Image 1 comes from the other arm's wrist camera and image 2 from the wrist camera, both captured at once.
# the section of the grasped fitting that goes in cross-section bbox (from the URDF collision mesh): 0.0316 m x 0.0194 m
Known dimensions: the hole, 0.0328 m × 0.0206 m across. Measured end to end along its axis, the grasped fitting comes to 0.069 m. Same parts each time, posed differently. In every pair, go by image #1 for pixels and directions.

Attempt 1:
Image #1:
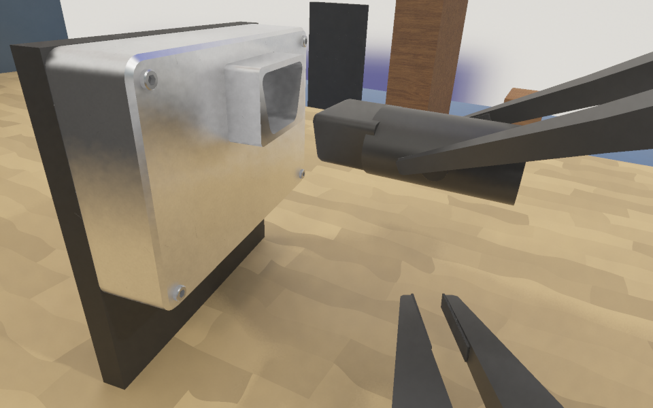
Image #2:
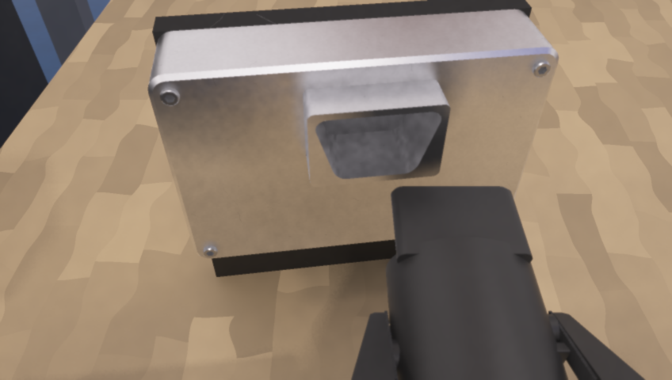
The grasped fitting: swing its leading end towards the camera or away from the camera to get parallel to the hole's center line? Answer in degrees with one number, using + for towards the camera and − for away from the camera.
7
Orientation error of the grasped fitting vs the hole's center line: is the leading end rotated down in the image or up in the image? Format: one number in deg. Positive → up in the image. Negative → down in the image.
2
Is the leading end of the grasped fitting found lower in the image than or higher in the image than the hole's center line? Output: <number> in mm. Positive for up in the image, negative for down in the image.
-9
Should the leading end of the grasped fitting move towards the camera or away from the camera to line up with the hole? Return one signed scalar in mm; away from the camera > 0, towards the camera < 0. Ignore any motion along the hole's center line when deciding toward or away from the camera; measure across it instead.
-21
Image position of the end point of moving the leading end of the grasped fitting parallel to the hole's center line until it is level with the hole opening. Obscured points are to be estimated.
(302,126)

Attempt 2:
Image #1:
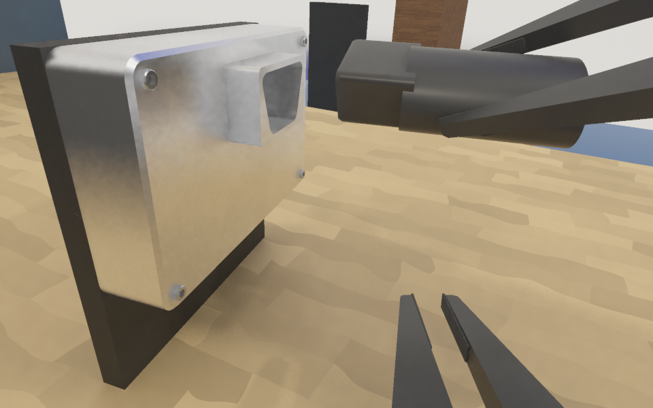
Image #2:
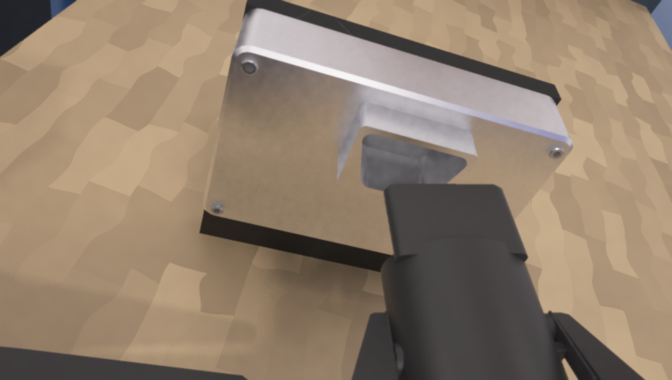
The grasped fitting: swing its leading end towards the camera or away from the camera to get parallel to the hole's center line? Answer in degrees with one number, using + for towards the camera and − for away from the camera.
-6
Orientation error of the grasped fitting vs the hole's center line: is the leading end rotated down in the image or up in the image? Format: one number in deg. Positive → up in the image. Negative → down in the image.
-1
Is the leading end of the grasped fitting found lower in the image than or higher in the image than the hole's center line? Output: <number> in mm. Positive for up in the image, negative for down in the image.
7
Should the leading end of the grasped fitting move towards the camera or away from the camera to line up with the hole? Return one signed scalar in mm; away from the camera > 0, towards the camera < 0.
-4
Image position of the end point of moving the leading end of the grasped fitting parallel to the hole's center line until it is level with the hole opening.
(290,76)

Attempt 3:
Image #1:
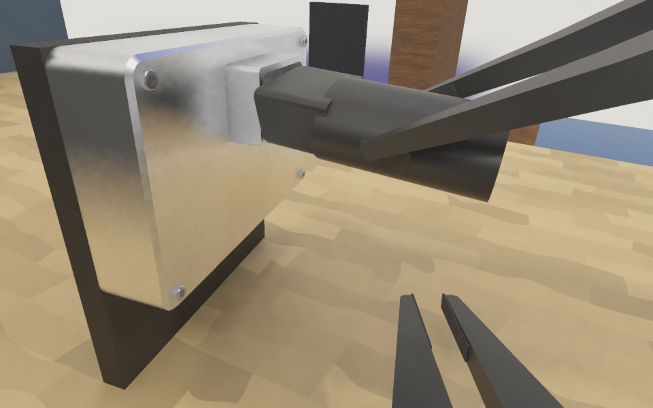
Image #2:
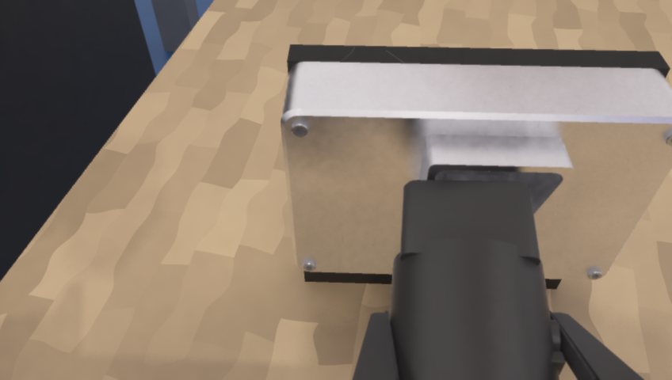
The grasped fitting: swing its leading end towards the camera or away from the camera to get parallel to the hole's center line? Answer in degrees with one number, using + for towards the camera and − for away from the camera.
3
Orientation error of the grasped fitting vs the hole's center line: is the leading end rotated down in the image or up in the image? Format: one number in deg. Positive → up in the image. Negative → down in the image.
5
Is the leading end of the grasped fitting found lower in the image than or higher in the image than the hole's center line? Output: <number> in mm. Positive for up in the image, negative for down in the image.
-2
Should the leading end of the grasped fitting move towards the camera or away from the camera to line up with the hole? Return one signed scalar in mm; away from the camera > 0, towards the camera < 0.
8
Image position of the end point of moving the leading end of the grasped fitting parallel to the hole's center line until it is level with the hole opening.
(274,104)

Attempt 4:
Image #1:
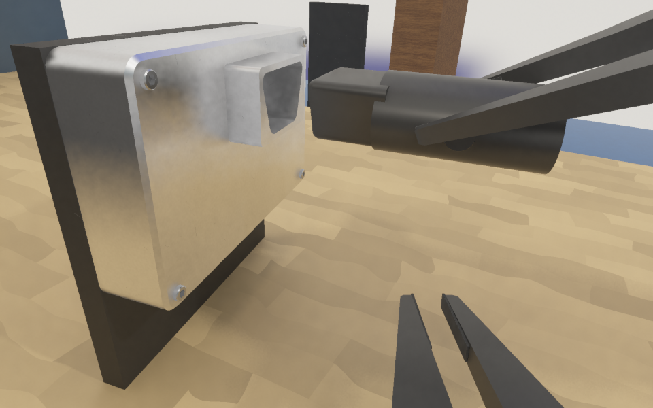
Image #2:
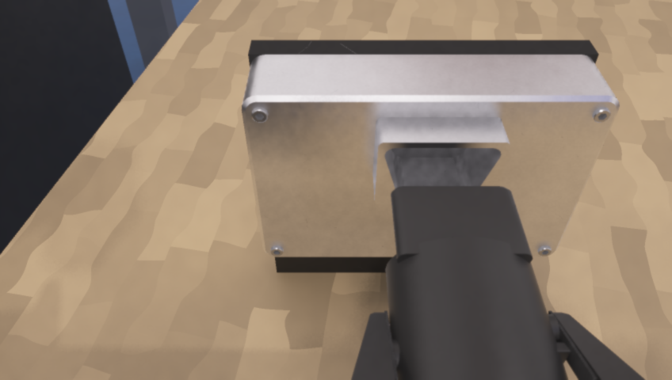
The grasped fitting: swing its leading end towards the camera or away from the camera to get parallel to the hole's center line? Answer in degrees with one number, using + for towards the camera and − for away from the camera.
0
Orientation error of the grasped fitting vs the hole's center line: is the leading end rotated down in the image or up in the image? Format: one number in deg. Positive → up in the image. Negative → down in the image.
0
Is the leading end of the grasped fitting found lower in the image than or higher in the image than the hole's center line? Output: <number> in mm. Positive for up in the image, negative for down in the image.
0
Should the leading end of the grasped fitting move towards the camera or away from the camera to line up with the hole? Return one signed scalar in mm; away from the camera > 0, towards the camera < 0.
0
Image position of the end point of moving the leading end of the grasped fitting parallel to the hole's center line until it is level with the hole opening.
(284,97)

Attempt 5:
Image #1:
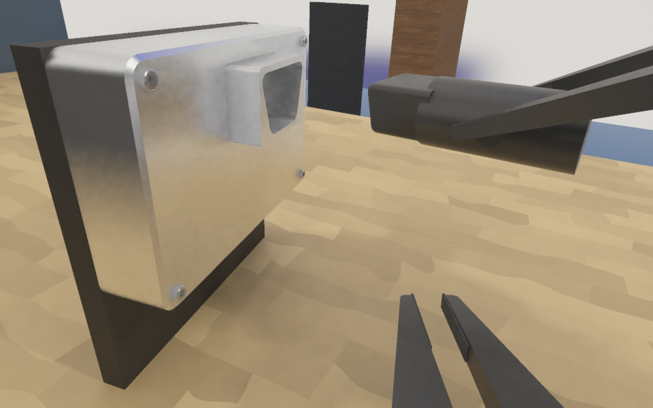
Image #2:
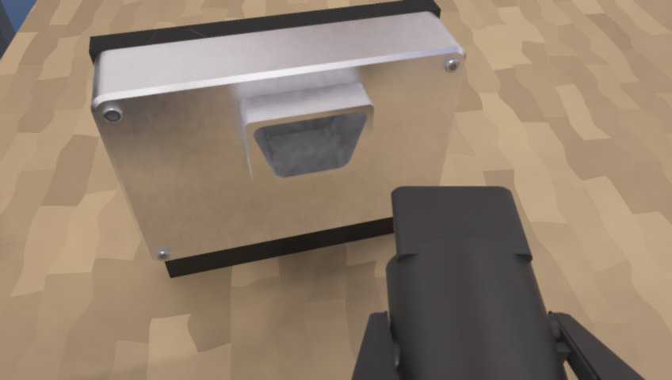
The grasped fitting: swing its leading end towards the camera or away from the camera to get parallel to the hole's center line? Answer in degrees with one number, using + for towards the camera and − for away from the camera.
15
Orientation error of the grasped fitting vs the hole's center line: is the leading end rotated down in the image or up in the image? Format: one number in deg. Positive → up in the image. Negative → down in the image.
2
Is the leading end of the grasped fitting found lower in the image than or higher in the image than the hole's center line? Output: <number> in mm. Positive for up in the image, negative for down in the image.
2
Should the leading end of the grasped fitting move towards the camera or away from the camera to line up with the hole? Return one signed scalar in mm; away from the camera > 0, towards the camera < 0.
-31
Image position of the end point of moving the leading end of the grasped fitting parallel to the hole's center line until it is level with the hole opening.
(314,94)

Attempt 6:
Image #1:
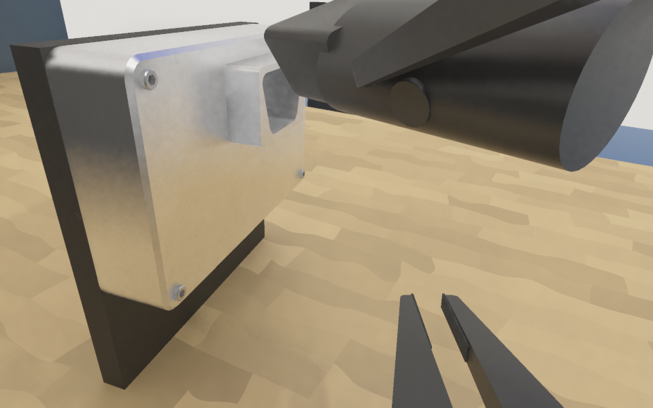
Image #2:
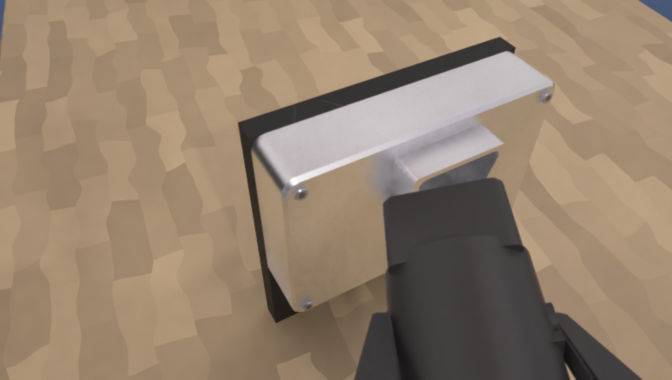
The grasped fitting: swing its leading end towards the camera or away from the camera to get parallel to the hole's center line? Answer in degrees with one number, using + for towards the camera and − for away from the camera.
29
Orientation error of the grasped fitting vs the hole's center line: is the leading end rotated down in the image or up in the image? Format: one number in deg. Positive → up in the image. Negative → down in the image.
3
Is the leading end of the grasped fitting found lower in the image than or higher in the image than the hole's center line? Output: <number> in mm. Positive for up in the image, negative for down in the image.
15
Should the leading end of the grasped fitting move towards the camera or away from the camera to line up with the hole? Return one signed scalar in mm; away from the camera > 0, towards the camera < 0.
26
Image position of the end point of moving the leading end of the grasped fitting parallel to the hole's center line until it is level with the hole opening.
(250,42)
